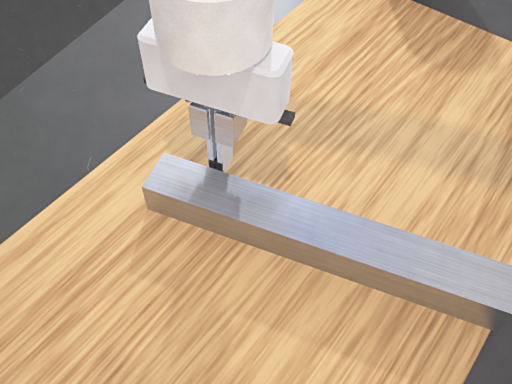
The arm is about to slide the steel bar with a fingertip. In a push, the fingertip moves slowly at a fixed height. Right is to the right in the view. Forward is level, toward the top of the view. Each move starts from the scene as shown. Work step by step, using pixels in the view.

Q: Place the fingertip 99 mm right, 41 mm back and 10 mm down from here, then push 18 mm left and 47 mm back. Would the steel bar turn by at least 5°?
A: Center of mass: [319, 236]
Path: [342, 212] to [323, 263]
Looking along the push, its line passes 10 mm left of the center of mass.
Pushing on the left turns it clockwise.
Answer: Yes

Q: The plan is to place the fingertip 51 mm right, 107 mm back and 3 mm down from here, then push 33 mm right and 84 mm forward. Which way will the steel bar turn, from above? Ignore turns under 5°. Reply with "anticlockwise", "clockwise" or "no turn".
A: Center of mass: [319, 236]
Path: [286, 282] to [323, 189]
Looking along the push, its line passes 11 mm left of the center of mass.
Pushing on the left turns it clockwise.
Answer: clockwise

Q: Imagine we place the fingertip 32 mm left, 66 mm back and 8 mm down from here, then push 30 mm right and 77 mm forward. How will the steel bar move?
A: Center of mass: [319, 236]
Path: [177, 236] to [220, 160]
Looking along the push, its line passes 103 mm left of the center of mass.
Pushing on the left turns it clockwise.
Answer: It slides, and turns clockwise by about 25° (seen from above).

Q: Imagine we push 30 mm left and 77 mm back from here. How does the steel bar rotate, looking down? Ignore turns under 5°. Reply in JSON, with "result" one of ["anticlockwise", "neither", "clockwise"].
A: Center of mass: [319, 236]
Path: [221, 164] to [176, 243]
Looking along the push, its line passes 97 mm right of the center of mass.
Pushing on the right turns it counterclockwise.
Answer: {"result": "anticlockwise"}

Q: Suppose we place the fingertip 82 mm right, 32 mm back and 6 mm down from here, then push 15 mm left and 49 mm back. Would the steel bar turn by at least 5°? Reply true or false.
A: Center of mass: [319, 236]
Path: [321, 201] to [306, 253]
Looking along the push, its line passes 6 mm right of the center of mass.
Pushing on the right turns it counterclockwise.
Answer: true

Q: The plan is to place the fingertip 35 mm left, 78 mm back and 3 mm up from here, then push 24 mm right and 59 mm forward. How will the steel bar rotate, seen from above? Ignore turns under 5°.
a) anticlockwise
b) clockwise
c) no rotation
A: Center of mass: [319, 236]
Path: [169, 242] to [206, 180]
Looking along the push, its line passes 100 mm left of the center of mass.
Pushing on the left turns it clockwise.
Answer: b

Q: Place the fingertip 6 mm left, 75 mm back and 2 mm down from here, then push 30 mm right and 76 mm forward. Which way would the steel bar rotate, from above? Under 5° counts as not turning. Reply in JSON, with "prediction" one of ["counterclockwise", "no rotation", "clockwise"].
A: Center of mass: [319, 236]
Path: [209, 242] to [249, 165]
Looking along the push, its line passes 75 mm left of the center of mass.
Pushing on the left turns it clockwise.
Answer: {"prediction": "clockwise"}

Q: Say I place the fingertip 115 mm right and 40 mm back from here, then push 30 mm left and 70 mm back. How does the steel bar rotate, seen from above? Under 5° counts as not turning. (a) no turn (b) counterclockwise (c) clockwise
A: Center of mass: [319, 236]
Path: [364, 204] to [334, 284]
Looking along the push, its line passes 23 mm left of the center of mass.
Pushing on the left turns it clockwise.
Answer: c
